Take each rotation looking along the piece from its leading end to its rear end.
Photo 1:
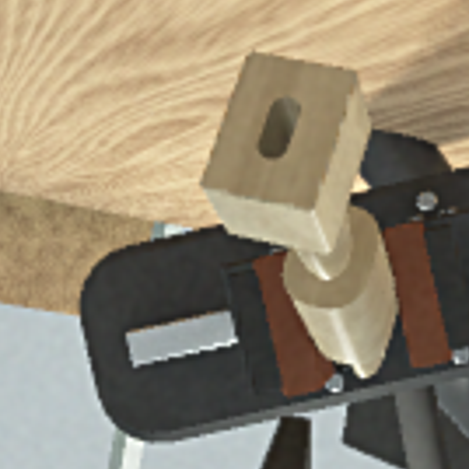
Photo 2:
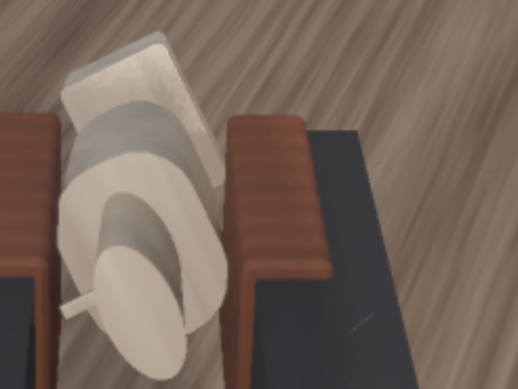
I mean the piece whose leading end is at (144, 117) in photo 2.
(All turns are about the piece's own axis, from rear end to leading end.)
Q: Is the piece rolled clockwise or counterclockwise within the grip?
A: clockwise
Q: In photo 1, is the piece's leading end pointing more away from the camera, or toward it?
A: toward
